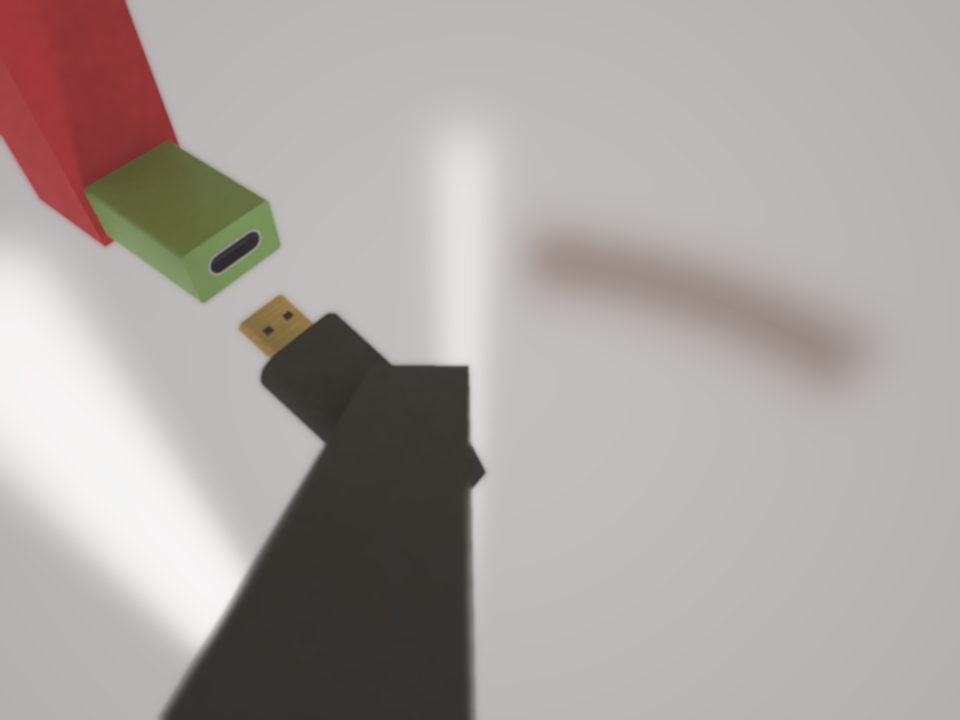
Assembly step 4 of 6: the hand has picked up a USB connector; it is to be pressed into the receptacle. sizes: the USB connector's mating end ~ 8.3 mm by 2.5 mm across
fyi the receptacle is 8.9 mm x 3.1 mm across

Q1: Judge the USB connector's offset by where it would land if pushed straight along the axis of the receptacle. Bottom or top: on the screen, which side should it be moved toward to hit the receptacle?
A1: top
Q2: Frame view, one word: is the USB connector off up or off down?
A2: down
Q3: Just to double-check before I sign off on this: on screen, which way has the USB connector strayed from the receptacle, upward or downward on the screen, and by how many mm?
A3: Downward, 5.0 mm
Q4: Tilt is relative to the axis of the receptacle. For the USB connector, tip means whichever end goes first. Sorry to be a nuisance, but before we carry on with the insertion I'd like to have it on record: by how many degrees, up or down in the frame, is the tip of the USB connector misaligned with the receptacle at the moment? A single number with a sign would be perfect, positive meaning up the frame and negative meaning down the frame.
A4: +8°
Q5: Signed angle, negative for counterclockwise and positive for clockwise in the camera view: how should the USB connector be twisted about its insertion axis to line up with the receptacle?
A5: -5°
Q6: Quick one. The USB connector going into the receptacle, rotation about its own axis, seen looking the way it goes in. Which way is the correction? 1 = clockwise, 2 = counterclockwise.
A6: 2
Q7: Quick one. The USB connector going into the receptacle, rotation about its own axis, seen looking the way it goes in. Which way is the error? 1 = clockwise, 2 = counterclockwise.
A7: 1
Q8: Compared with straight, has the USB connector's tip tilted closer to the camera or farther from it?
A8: Closer to the camera.
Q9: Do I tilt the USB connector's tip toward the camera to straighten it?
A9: No.
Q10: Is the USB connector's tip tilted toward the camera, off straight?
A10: Yes.
